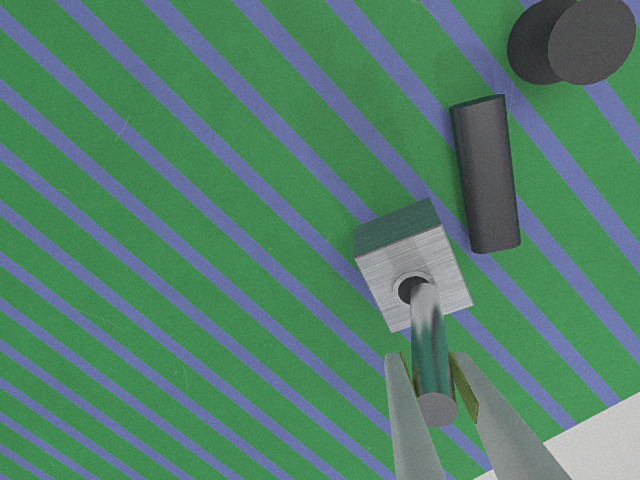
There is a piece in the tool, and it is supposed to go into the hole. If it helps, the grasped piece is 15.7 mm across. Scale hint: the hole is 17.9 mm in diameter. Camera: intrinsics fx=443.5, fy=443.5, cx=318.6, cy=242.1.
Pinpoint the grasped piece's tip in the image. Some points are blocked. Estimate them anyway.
(424, 296)

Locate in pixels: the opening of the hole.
(414, 290)

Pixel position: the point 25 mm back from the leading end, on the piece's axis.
(427, 321)

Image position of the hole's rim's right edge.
(431, 287)

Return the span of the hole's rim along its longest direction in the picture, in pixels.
34

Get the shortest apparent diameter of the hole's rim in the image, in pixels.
29

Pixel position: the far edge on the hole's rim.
(418, 304)

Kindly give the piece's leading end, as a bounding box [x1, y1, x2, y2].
[409, 282, 440, 309]

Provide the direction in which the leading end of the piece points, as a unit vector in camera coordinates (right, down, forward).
[0.17, -0.38, 0.91]

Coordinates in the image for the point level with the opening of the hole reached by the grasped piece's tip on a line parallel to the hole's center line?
(424, 293)

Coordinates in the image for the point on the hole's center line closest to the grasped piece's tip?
(415, 293)

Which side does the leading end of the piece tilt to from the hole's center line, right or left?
right

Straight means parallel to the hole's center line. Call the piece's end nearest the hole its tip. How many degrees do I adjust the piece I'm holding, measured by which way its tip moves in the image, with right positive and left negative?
-4.6°

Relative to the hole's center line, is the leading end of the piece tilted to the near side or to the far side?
far side

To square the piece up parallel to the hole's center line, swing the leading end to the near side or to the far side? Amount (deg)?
2.6° to the near side

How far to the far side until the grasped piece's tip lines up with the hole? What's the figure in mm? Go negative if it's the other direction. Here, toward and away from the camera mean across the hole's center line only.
-2.9

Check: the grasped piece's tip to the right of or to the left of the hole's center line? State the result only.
right
